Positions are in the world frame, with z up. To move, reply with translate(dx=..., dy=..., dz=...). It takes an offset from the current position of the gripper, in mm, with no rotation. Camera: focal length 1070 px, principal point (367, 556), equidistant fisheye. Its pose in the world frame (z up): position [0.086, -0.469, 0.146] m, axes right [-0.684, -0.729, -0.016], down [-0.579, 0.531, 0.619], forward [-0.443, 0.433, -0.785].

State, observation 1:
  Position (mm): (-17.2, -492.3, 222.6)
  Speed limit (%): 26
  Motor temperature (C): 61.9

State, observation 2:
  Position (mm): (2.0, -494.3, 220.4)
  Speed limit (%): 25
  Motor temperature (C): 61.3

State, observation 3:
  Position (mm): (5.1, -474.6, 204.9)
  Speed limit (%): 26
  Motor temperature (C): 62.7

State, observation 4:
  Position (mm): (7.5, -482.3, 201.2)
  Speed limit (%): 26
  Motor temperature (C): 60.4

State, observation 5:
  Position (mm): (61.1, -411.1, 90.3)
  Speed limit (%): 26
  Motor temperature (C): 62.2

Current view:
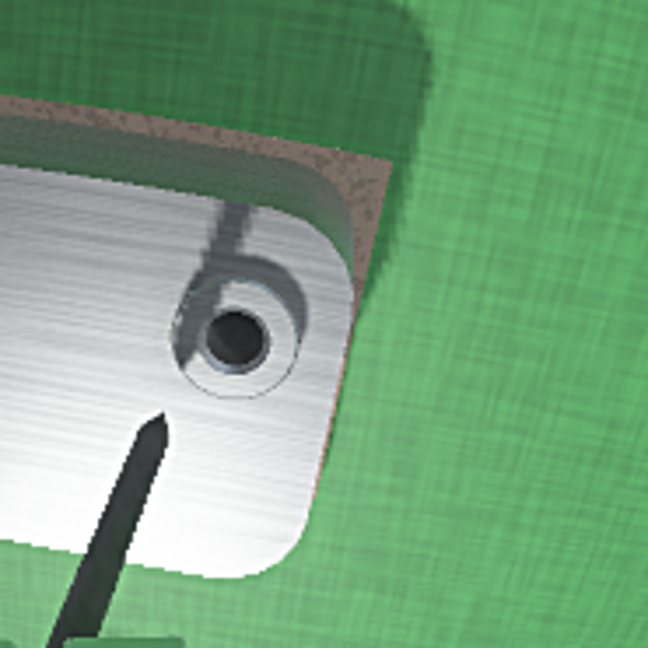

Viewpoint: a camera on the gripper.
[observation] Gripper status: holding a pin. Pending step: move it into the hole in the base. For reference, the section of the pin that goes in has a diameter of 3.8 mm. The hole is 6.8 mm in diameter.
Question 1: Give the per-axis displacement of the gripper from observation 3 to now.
(56.0, 63.5, -114.6)

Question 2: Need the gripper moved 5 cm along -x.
translate(dx=-50.0, dy=0.0, dz=0.0)
